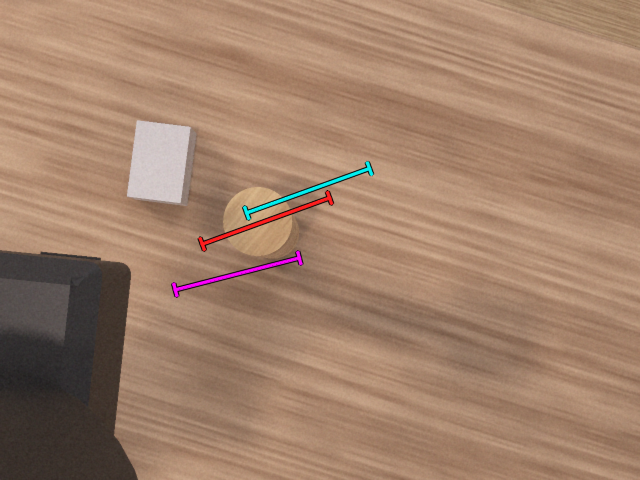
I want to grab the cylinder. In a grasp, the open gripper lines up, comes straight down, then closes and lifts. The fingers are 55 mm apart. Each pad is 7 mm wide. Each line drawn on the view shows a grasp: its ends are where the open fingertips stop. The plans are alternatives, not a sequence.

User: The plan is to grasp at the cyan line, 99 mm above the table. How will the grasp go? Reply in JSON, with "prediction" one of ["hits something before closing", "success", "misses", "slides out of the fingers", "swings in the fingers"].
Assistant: {"prediction": "hits something before closing"}

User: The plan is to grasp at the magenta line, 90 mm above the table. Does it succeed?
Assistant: No
